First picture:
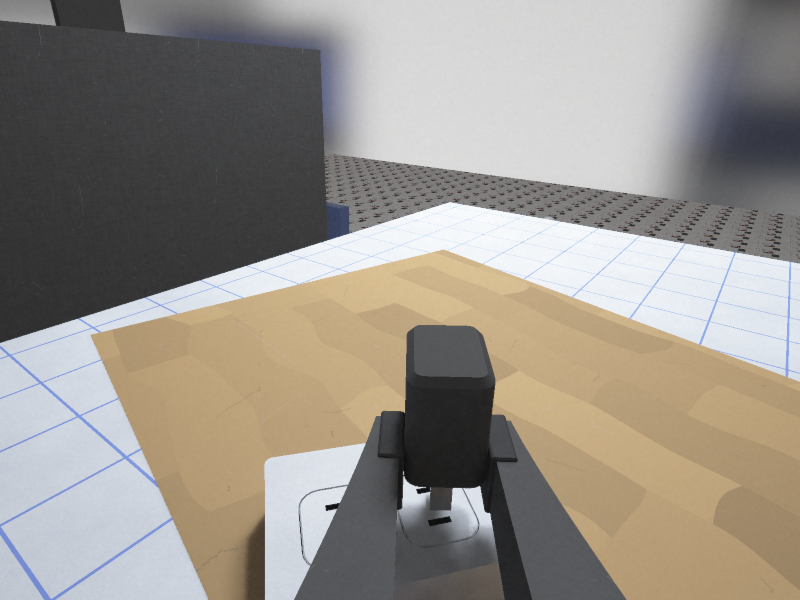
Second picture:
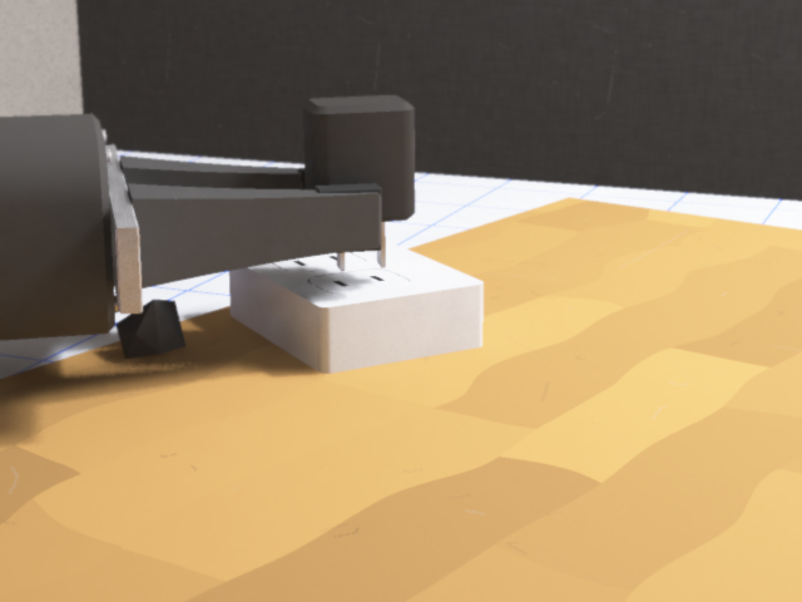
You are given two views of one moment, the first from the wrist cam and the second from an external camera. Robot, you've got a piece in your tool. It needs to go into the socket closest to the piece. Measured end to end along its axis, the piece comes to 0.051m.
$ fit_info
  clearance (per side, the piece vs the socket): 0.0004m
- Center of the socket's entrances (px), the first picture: [433, 504]
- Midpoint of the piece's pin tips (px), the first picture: [439, 492]
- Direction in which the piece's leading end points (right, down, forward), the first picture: [-0.01, 0.91, 0.41]
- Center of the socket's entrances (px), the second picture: [359, 281]
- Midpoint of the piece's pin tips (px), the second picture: [361, 267]
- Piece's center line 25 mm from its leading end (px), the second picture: [359, 187]
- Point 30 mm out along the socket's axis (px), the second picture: [357, 185]
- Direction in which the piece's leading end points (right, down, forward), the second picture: [0.01, 0.97, 0.26]
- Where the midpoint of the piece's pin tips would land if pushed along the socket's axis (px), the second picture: [361, 282]
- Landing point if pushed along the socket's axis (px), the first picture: [438, 503]

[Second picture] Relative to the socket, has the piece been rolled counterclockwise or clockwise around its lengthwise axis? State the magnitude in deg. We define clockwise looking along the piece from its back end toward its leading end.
16 degrees clockwise

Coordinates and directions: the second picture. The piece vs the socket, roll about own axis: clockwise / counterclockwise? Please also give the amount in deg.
16 degrees clockwise

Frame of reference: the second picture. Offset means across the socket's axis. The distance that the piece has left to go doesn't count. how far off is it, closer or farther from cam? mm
closer, 1.4 mm

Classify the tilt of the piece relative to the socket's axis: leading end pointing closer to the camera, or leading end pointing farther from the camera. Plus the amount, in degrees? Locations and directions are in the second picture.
0 degrees
